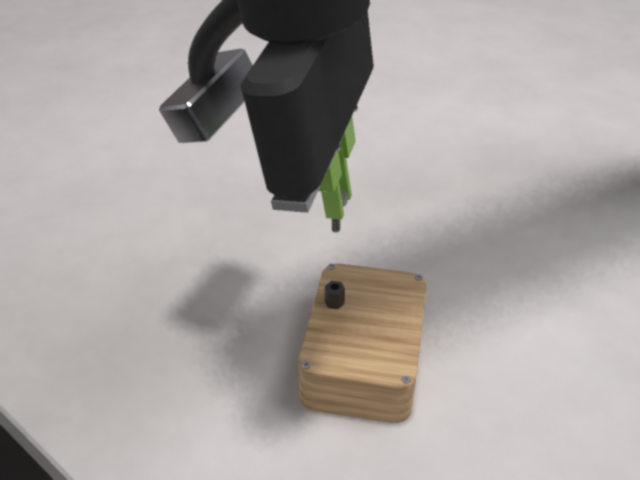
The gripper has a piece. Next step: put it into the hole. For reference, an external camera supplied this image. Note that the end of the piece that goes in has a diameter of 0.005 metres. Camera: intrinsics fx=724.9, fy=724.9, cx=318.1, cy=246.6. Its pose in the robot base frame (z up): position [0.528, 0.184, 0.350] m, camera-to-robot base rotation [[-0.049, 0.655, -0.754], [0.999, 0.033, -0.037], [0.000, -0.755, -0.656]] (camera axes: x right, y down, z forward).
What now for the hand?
It's lined up and straight, so guide it straight in.
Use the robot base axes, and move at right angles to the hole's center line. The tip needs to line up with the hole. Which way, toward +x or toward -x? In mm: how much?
0 mm
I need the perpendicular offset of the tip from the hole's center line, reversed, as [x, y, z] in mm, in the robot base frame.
[-0.1, 0.0, 0.0]
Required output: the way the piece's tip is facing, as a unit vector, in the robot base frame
[0.00, 0.00, -1.00]
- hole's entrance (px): (334, 286)
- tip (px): (335, 230)
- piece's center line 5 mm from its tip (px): (336, 223)
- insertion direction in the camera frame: [0.00, 0.75, 0.66]
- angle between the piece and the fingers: 9°
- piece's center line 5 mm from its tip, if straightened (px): (336, 223)
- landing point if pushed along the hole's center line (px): (334, 286)
